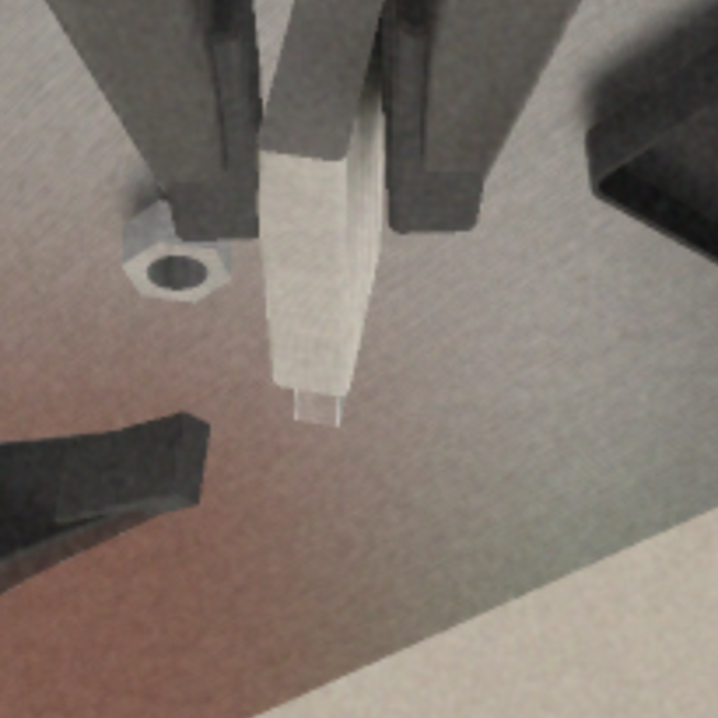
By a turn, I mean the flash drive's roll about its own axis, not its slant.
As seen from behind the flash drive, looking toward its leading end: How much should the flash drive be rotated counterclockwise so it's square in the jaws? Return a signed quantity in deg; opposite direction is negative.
13
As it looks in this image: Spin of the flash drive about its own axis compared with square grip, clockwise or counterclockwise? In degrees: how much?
13° clockwise
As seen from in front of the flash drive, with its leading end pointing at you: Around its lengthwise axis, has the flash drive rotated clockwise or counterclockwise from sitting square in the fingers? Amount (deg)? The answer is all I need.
13° counterclockwise
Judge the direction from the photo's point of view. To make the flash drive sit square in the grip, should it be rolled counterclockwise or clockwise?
Counterclockwise
